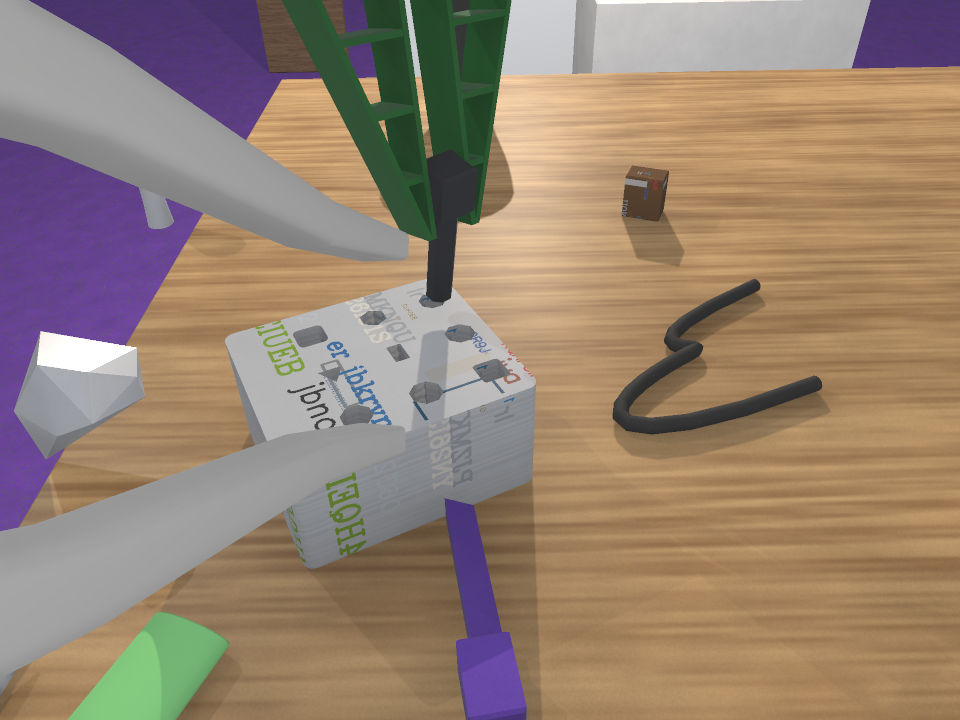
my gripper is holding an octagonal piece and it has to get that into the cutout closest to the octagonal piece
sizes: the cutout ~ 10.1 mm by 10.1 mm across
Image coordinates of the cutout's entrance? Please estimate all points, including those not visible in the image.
(432, 300)
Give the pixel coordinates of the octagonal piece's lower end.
(439, 293)
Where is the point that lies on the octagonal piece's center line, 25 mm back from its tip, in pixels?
(442, 243)
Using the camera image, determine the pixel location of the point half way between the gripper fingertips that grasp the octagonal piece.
(439, 226)
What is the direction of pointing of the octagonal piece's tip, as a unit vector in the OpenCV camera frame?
[-0.09, 0.66, 0.75]
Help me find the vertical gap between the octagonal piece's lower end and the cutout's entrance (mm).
7
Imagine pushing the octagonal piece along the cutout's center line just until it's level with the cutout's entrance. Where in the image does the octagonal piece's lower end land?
(439, 309)
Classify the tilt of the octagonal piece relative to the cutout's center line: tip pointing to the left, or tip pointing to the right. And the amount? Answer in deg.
5 degrees left
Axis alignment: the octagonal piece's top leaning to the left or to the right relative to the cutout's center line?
Right
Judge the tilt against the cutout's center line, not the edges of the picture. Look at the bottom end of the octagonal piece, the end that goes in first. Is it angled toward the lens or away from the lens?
away
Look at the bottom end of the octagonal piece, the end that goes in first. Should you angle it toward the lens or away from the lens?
toward
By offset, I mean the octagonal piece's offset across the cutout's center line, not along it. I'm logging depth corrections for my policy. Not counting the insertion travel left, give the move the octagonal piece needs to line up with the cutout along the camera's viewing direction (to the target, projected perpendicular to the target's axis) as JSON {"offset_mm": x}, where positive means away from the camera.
{"offset_mm": 7}
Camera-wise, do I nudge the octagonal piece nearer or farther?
farther
